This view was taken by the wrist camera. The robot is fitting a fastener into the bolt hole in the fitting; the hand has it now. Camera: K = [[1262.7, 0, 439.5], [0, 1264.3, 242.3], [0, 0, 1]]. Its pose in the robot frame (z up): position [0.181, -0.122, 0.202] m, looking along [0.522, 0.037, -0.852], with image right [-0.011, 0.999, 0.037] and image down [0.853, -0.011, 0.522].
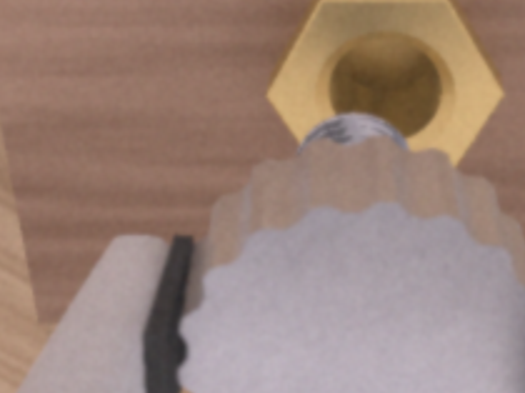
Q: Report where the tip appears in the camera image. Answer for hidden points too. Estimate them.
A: (353, 163)
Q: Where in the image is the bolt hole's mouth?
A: (385, 97)
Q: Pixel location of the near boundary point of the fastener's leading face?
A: (354, 114)
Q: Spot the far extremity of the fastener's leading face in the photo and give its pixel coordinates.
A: (352, 211)
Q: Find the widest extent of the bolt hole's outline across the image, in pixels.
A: 114 px
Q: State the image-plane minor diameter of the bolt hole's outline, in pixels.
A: 104 px
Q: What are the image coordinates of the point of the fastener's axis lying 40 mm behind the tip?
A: (364, 341)
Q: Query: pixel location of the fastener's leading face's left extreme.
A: (298, 163)
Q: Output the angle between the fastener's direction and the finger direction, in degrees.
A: 4 deg
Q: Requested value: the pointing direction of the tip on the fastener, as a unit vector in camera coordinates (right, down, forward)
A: [-0.09, -0.52, 0.85]
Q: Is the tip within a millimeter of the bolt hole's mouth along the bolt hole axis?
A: No
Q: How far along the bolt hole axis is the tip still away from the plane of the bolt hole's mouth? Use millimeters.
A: 21.1 mm
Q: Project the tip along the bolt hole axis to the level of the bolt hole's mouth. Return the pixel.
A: (356, 96)
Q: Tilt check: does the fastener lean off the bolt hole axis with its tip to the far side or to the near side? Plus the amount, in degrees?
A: 0 deg
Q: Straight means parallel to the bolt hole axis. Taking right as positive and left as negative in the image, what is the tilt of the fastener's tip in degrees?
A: -3°
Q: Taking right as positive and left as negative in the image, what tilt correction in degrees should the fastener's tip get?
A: 3°
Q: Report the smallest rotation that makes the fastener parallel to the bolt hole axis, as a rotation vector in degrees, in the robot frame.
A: [3, 0, 0]
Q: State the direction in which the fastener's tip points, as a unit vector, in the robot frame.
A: [0.00, -0.05, -1.00]
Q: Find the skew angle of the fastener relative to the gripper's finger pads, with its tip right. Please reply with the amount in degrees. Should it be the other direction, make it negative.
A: -4
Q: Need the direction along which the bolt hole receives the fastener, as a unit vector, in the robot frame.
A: [0.00, 0.00, -1.00]
